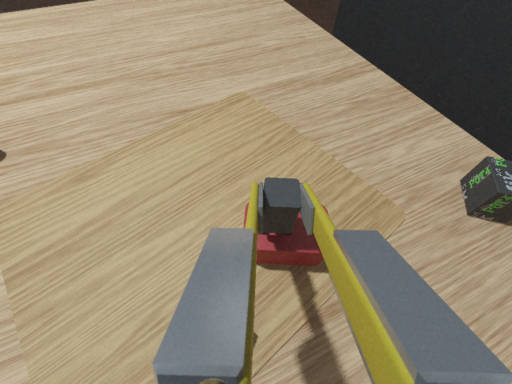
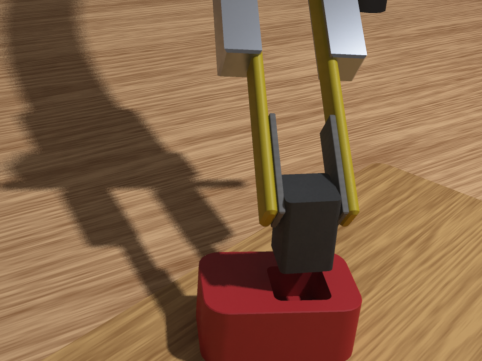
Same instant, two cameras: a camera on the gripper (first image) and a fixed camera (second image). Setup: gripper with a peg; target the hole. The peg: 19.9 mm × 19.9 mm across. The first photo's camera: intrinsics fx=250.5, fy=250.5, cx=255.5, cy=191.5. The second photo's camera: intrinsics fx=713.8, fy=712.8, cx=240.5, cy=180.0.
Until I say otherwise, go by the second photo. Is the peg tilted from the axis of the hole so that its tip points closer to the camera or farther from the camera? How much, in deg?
2° farther
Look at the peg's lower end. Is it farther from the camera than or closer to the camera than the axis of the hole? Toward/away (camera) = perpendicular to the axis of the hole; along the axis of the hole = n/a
Farther
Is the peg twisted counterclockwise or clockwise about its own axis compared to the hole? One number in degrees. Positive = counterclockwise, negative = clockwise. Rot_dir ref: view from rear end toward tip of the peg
2
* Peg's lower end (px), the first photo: (276, 219)
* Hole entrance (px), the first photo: (276, 221)
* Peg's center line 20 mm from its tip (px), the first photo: (280, 202)
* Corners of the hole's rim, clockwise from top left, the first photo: (261, 206), (291, 208), (292, 236), (259, 234)
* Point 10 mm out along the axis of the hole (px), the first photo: (277, 213)
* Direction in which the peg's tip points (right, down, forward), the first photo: [-0.05, 0.59, 0.81]
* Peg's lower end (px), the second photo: (301, 256)
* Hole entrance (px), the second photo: (298, 282)
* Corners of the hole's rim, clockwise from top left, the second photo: (265, 266), (319, 265), (333, 299), (275, 301)
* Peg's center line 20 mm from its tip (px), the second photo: (305, 211)
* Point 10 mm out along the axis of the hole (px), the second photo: (301, 260)
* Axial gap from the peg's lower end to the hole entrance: 9 mm
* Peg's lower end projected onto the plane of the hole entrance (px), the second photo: (298, 276)
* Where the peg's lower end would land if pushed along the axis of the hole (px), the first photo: (275, 225)
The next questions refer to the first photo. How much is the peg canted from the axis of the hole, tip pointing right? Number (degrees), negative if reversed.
-2
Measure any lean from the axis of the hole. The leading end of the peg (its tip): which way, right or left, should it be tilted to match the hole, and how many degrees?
Right, 2°
